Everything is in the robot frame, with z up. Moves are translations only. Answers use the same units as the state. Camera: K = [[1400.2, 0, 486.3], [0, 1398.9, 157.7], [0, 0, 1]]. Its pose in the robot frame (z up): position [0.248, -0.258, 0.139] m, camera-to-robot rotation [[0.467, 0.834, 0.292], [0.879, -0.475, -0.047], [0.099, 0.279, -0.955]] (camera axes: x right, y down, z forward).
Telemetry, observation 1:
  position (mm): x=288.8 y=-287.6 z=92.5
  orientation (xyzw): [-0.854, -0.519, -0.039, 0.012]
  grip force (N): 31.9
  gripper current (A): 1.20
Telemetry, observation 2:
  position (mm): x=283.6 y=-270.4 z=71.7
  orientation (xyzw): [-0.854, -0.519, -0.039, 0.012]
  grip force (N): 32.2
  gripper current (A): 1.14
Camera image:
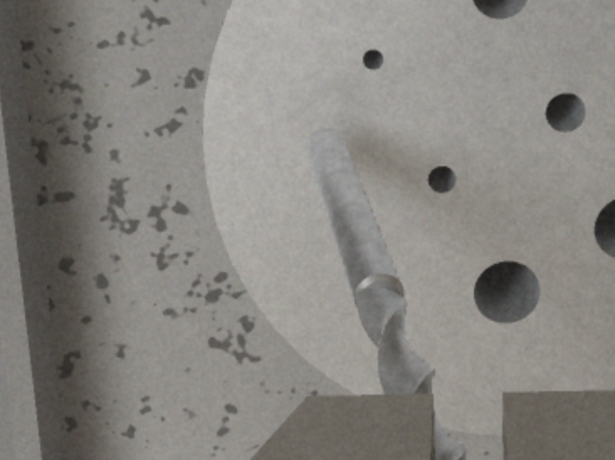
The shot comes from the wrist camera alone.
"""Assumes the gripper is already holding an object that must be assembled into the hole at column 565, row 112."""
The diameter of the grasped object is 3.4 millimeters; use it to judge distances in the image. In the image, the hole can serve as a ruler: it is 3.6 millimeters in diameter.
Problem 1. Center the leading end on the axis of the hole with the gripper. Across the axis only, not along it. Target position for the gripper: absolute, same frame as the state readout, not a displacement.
x=292.4 y=-251.3 z=71.7
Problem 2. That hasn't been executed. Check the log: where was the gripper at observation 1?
x=288.8 y=-287.6 z=92.5
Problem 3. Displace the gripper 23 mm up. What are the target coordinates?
x=283.6 y=-270.4 z=94.7
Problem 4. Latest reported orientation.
[-0.854, -0.519, -0.039, 0.012]
